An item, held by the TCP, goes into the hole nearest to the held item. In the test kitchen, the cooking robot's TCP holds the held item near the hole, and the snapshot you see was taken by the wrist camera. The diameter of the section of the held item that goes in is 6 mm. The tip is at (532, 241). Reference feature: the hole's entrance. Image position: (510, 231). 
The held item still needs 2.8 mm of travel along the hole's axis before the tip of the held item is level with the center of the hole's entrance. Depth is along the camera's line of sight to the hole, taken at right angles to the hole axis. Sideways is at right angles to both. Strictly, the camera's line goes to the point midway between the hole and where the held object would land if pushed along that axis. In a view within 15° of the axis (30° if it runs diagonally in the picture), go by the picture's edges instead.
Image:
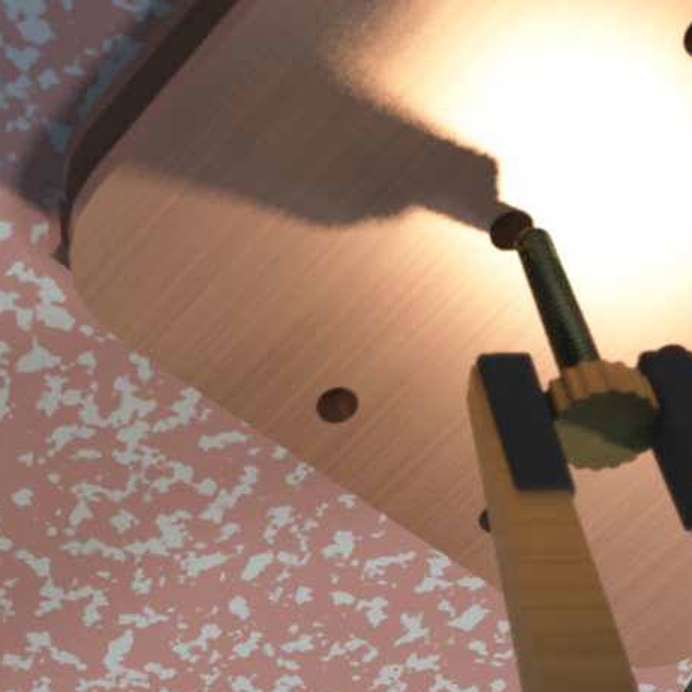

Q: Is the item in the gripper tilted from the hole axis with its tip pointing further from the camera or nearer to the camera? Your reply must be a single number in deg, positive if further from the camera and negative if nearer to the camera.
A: -3
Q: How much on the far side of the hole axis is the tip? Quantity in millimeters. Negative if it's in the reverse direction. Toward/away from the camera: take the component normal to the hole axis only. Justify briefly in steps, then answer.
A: Tip at (532, 241), hole at (510, 231)
Gap along the axis ≈ 2.8 mm
Pushed straight in, it lands at (526, 233)
Its miss has a component of 10.5 px further from the camera
Scale that way ≈ 5.47 px/mm
Offset = 10.5 / 5.47 = 1.9 mm
Answer: 1.9
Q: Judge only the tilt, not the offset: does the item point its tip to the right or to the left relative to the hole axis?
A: Right
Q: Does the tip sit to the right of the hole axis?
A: Yes
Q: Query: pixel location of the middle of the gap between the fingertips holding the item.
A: (579, 373)
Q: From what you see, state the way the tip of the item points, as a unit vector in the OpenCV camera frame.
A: [0.00, -0.60, 0.80]
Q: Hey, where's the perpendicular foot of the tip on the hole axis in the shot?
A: (517, 239)
